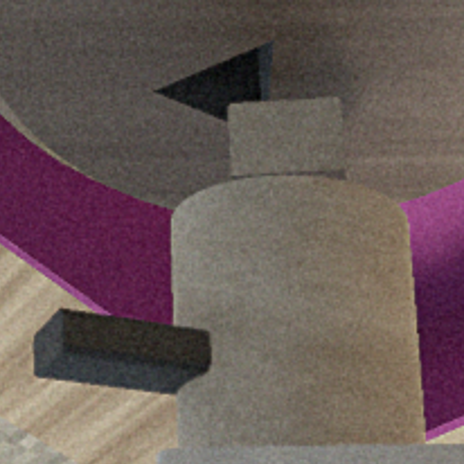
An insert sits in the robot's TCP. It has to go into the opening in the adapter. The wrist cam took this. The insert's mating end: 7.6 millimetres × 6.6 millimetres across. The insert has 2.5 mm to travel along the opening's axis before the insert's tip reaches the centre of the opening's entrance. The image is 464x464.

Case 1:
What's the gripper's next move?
Tilt the insert's tail end 12 degrees closer to the camera, pivoting on its leading end. Turn it 24 degrees counterclockwise, as seen from its tail end. Shift the insert 3.6 mm left. Then slide it straight in.
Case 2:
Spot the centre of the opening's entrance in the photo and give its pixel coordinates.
(230, 91)
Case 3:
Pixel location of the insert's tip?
(284, 116)
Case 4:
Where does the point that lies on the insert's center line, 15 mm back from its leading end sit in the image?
(296, 323)
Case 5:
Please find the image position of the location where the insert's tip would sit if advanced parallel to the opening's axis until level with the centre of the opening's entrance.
(282, 88)
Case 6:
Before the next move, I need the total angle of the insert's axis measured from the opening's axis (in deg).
12
